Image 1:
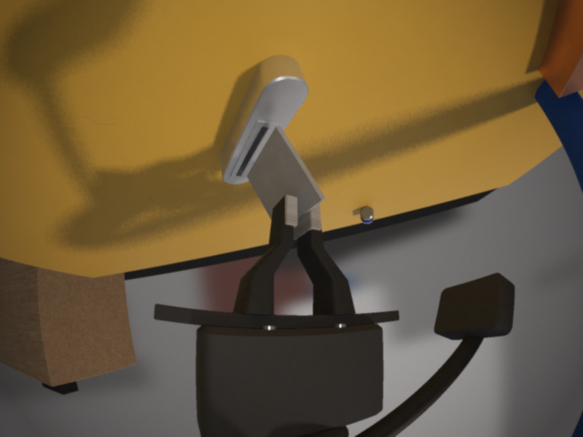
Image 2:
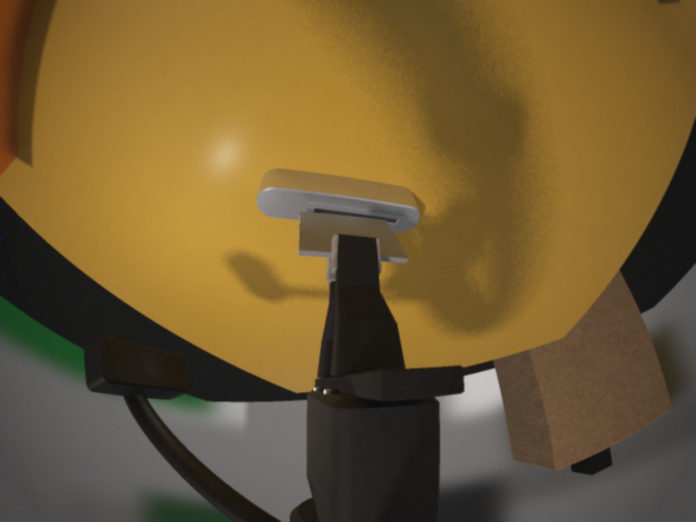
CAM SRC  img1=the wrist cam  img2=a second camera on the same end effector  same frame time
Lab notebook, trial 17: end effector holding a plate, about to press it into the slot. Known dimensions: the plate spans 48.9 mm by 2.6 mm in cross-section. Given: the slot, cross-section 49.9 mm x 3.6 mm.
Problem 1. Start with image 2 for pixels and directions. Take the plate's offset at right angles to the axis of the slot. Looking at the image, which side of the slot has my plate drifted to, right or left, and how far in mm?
Left, 7.5 mm
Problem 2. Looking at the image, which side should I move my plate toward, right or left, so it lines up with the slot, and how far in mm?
Right, 7.5 mm
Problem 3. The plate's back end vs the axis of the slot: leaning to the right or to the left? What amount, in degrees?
Right, 6 degrees
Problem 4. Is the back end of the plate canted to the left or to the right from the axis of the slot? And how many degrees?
Right, 6 degrees
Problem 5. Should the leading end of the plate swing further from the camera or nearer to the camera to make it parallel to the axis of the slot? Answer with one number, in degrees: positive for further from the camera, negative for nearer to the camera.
-20
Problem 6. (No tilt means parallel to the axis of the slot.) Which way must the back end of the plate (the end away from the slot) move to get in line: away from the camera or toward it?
Away from the camera
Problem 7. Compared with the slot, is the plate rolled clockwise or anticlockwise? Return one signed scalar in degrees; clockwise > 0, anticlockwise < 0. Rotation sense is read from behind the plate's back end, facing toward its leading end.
-1
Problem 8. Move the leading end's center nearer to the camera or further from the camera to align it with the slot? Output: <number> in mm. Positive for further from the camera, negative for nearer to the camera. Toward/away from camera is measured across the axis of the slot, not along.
5.2
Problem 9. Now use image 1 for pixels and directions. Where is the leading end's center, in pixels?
(260,153)
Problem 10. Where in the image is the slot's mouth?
(250,154)
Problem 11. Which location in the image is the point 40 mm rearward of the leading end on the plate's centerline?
(296,214)
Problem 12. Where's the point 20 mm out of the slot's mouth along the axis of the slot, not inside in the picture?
(254,183)
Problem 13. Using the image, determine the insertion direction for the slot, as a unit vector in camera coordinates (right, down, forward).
[-0.21, -0.93, 0.30]
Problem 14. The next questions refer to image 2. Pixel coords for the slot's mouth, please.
(356,216)
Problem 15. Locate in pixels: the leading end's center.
(343,217)
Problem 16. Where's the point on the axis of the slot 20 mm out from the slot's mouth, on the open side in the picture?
(359,242)
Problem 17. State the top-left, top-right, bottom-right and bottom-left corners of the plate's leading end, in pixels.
(299,211), (385,219), (384,224), (299,215)
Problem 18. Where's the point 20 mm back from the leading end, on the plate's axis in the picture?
(348,233)
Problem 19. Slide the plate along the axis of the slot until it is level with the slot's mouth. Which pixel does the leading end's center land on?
(343,211)
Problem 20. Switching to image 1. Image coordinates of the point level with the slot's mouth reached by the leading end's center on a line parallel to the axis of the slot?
(259,146)
